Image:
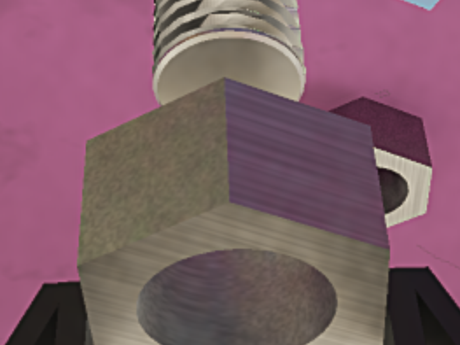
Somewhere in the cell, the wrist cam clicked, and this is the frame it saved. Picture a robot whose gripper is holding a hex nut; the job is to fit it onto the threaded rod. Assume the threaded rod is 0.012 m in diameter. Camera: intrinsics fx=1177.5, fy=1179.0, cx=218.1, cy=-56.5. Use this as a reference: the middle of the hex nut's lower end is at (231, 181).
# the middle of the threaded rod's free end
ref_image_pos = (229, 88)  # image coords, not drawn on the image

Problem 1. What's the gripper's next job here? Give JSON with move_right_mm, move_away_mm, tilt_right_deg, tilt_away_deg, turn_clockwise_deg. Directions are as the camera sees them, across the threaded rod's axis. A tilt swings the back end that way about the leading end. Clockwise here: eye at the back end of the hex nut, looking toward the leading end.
{"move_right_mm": 0.1, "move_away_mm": -0.8, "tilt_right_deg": 0, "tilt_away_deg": 0, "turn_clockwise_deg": 0}
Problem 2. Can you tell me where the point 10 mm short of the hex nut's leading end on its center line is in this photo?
(236, 306)
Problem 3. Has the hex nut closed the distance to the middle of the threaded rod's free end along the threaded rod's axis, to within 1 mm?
no
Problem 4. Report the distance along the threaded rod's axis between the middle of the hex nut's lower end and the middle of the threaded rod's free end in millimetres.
8 mm
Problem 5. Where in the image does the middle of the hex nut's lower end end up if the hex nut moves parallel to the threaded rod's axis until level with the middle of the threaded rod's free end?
(227, 95)
